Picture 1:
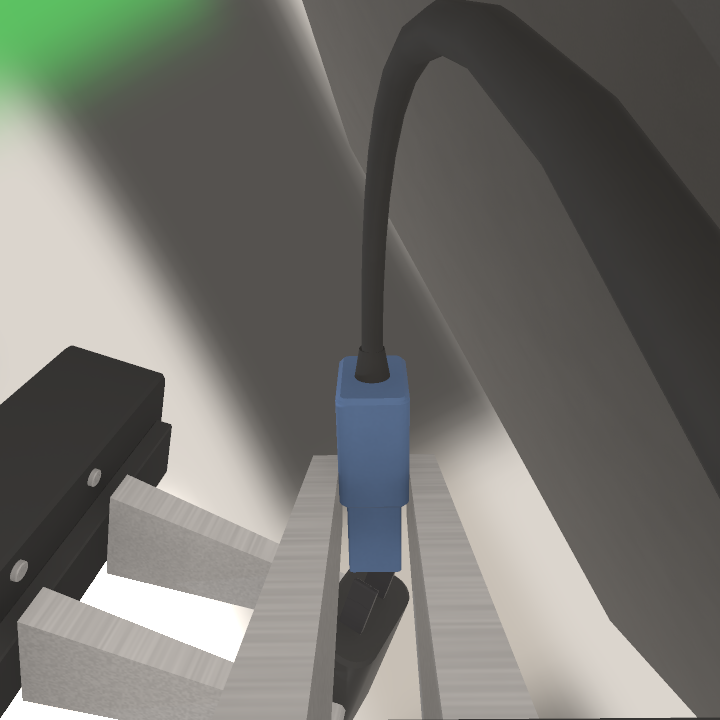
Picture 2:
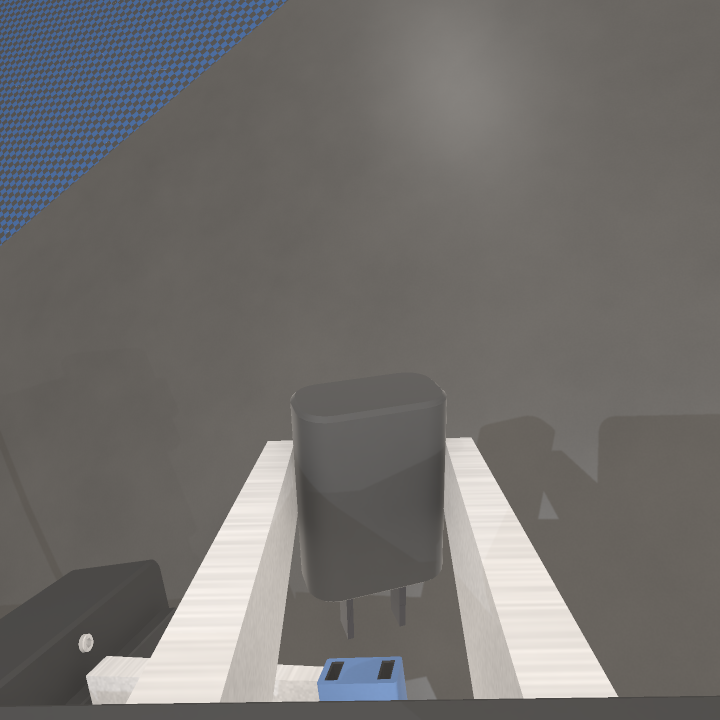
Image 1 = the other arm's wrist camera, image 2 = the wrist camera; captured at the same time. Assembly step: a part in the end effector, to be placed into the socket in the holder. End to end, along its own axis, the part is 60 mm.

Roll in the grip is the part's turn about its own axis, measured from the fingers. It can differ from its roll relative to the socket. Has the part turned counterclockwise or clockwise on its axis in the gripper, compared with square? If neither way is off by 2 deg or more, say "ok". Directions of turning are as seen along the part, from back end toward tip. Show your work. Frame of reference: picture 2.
Across its tip, its midline runs from (344, 631) to (401, 617)
Square in the fingers, that would run from (343, 624) to (402, 623)
So it's rolled about 18° counterclockwise
Answer: Counterclockwise
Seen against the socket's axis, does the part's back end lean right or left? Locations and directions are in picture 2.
Right
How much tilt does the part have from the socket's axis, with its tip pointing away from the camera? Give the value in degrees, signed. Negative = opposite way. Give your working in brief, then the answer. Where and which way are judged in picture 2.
If it were straight, the part would be seen about 64° from end-on
It's seen about 47° from end-on
Its back end leans 64 - 47 = 17° toward the camera, so its tip points away from the camera
Answer: 17
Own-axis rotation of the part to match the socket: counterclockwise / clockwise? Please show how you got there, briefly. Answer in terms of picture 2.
Across its tip, its midline runs from (344, 631) to (401, 617)
Matched to the socket, that would run from (343, 621) to (402, 627)
So it's rolled about 27° counterclockwise
Answer: Clockwise
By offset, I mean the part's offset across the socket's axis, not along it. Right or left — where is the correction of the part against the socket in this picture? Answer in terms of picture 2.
Left
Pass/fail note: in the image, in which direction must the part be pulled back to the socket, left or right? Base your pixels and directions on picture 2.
Left
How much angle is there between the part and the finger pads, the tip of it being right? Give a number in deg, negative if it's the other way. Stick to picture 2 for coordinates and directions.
0
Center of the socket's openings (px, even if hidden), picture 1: (375, 542)
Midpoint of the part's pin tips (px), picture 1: (378, 567)
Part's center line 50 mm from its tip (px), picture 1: (333, 683)
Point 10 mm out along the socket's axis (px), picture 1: (375, 577)
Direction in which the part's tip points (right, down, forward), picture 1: [0.24, -0.81, -0.53]
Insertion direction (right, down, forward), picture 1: [-0.02, -0.91, -0.41]
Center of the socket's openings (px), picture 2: (360, 670)
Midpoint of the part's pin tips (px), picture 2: (373, 624)
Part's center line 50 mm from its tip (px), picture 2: (369, 437)
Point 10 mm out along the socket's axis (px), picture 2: (354, 630)
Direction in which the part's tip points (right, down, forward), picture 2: [0.02, 0.93, 0.37]
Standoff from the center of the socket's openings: 11.1 mm
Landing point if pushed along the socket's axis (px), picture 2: (378, 668)
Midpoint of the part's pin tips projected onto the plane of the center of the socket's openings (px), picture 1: (377, 530)
